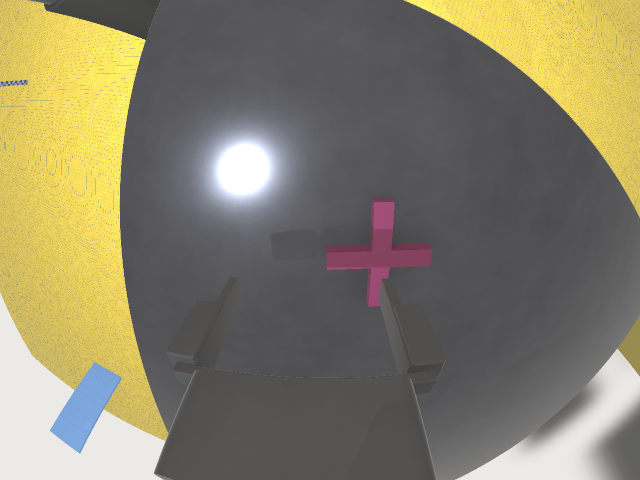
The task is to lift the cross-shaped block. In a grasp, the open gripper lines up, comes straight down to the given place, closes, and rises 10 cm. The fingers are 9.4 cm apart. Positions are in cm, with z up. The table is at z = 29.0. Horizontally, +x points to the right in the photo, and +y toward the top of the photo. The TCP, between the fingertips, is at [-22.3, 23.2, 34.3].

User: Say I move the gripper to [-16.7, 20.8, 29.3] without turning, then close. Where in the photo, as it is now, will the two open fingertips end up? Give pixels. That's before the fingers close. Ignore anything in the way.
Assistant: [323, 279] and [425, 277]

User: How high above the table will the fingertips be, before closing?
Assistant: 0.3 cm

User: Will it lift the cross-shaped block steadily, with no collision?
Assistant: Yes.

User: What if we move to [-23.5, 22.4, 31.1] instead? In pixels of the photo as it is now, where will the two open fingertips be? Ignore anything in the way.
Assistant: [240, 272] and [356, 274]

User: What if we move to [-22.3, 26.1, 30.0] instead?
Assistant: [252, 225] and [372, 225]

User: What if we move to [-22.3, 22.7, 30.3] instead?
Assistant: [255, 264] and [369, 265]

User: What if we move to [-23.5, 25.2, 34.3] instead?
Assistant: [219, 260] and [364, 262]
